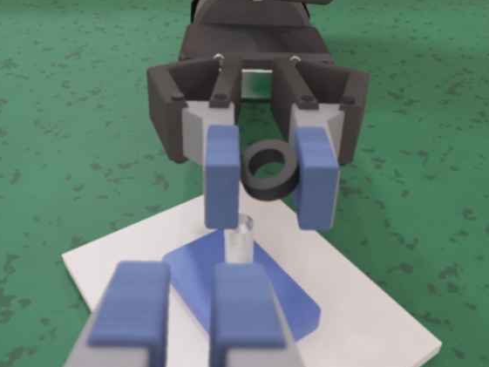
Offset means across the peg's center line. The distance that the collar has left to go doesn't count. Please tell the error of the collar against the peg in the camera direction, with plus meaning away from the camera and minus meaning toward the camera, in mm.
+3 mm
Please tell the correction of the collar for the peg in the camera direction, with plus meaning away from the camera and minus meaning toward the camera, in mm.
-3 mm
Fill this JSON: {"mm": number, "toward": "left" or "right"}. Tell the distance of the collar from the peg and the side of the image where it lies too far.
{"mm": 10, "toward": "right"}
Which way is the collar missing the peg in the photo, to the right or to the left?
It's missing it to the right.
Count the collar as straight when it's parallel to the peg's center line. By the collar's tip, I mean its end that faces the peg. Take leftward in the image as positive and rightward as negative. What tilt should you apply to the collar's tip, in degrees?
15°
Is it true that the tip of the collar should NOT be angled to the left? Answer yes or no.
no
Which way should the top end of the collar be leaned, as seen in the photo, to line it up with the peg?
Right
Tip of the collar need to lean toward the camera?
Yes
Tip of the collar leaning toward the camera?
No
